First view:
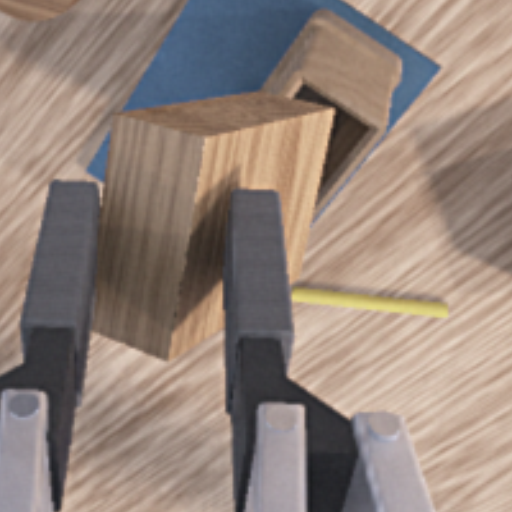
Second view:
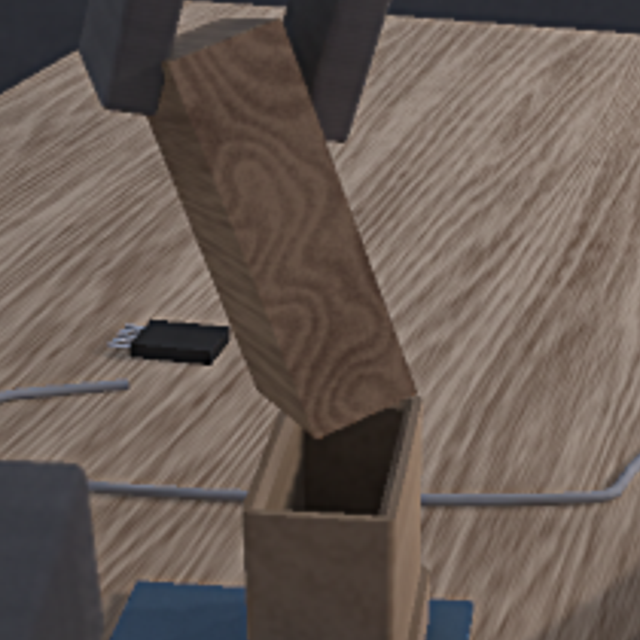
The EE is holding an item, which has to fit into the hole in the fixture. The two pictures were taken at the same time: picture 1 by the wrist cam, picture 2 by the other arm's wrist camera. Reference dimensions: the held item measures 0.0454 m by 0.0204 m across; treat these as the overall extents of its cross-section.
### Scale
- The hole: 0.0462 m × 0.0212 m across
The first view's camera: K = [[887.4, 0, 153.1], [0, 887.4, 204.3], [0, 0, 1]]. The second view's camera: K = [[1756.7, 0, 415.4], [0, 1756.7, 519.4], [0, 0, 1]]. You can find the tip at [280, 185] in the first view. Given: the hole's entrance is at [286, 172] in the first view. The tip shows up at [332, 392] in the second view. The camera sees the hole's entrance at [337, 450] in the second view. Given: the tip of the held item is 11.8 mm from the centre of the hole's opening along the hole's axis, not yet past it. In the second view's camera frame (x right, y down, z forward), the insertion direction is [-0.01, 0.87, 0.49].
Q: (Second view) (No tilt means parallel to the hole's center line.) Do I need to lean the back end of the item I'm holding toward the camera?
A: Yes.

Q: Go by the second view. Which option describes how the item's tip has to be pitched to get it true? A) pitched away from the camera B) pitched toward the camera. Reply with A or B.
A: A

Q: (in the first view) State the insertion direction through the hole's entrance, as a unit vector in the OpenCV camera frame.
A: [0.27, -0.44, 0.85]

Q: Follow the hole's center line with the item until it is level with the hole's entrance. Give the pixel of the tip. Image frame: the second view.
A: [333, 447]

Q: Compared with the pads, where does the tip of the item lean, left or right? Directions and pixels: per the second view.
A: right

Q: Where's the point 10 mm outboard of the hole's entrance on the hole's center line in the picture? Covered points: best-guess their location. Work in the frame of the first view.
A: [281, 188]

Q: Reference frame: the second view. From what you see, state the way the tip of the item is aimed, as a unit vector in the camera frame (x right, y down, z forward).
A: [0.33, 0.87, 0.36]

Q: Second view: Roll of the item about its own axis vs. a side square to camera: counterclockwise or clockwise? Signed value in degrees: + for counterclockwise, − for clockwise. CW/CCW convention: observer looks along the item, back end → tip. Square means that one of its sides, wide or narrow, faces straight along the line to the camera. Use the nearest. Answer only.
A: 11

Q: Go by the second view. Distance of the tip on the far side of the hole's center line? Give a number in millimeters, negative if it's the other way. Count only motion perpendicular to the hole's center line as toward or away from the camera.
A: 2

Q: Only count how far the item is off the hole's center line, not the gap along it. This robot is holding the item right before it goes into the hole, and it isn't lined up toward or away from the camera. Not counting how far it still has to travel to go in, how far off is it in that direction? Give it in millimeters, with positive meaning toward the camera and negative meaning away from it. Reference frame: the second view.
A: -2 mm

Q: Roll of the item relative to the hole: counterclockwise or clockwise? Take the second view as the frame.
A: counterclockwise

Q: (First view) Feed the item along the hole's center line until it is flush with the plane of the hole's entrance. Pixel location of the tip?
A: [286, 166]

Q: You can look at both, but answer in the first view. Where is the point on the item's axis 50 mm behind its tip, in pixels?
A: [188, 220]

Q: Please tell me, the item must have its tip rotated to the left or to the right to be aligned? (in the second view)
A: To the left.

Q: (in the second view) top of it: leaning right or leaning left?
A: left

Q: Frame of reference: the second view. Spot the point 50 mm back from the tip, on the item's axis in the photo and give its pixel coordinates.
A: [237, 143]
